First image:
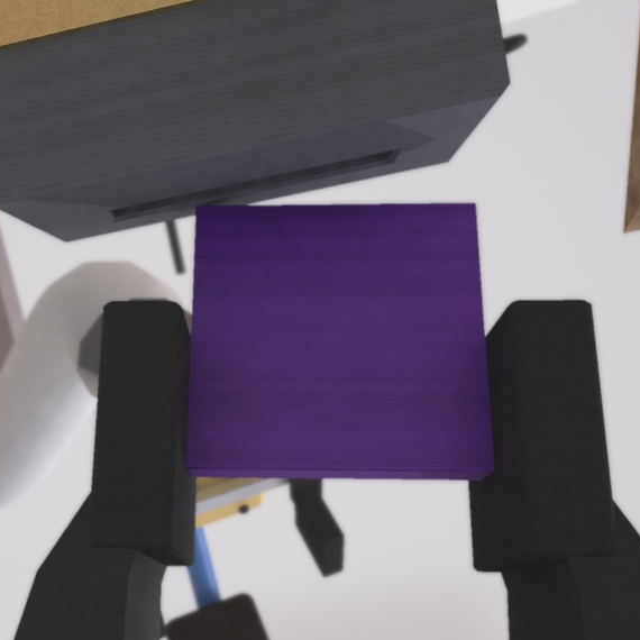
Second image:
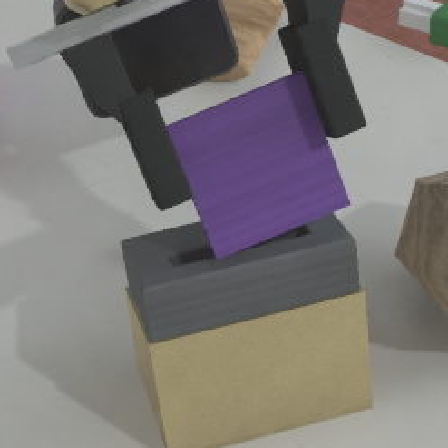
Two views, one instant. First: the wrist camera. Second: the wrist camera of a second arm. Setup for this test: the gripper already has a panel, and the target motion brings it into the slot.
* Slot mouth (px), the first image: [248, 187]
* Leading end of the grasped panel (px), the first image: [332, 214]
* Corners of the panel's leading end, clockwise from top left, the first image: [195, 204], [476, 201], [465, 224], [199, 226]
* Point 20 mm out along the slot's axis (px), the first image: [277, 341]
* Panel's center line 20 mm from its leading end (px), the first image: [334, 354]
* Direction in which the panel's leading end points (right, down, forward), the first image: [0.02, -0.96, 0.26]
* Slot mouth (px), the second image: [238, 244]
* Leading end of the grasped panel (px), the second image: [282, 230]
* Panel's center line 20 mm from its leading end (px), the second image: [254, 157]
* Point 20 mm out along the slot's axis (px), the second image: [229, 174]
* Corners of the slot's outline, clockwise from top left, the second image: [167, 255], [302, 222], [309, 233], [173, 266]
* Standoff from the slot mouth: 4.4 mm
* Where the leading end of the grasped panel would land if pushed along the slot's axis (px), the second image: [283, 246]
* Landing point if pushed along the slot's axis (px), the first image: [326, 182]
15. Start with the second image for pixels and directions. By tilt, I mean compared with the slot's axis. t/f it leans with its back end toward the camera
false
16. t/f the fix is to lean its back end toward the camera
true
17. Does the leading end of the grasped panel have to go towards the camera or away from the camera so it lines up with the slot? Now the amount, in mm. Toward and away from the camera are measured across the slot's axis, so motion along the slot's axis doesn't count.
4.0 mm away
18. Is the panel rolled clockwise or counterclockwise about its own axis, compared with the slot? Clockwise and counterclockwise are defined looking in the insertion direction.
Clockwise
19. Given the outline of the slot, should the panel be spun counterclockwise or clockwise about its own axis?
Counterclockwise
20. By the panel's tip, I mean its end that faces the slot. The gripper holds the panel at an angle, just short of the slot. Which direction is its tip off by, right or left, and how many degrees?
Right, 14 degrees
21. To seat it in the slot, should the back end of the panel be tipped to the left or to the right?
right
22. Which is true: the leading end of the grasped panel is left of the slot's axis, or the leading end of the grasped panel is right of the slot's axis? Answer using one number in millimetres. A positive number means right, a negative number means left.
11.6
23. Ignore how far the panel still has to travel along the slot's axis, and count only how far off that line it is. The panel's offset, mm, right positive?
11.6 mm
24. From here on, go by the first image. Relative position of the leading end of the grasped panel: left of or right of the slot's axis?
Right
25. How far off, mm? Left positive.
-10.1 mm
